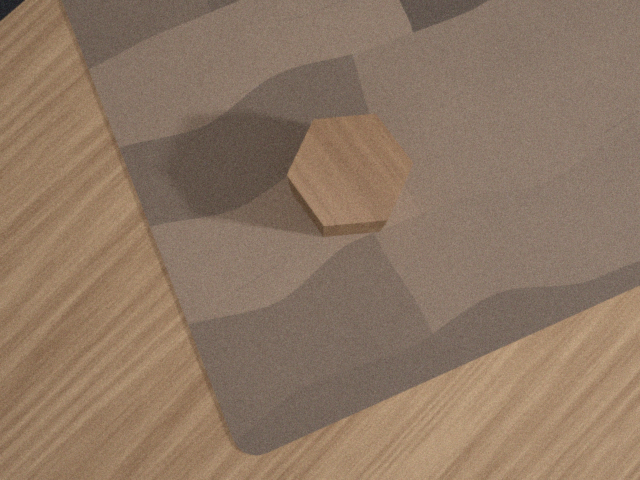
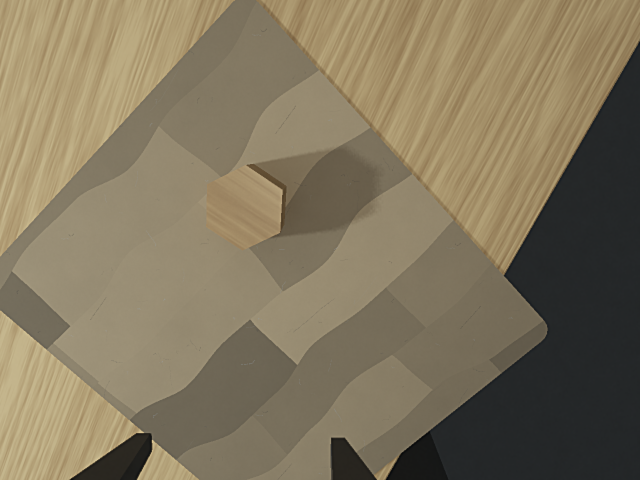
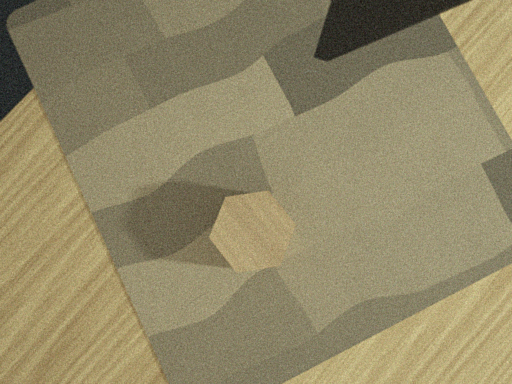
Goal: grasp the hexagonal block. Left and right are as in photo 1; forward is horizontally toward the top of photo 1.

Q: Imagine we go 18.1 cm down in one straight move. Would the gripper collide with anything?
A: No
